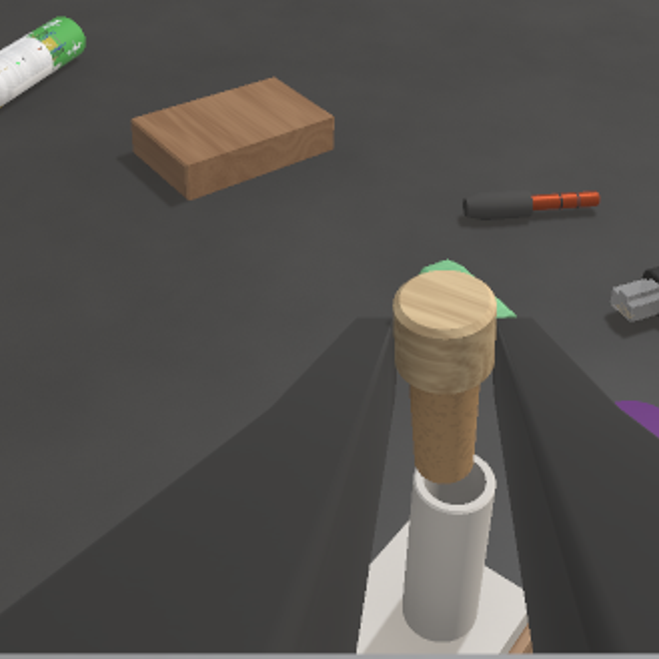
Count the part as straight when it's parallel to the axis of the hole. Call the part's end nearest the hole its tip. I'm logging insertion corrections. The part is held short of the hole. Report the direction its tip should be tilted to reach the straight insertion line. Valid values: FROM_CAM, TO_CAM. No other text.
TO_CAM
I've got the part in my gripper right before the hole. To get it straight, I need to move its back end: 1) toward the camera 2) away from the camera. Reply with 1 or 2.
2
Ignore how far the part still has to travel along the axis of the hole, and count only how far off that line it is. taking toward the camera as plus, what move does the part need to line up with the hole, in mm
-10 mm
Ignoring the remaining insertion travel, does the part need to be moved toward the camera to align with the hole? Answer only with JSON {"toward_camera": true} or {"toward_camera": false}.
{"toward_camera": false}
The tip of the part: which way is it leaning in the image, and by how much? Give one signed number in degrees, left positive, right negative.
-4°
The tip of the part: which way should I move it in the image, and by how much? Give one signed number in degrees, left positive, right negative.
4°
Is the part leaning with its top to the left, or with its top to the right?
Top to the left
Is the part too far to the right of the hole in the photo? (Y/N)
N
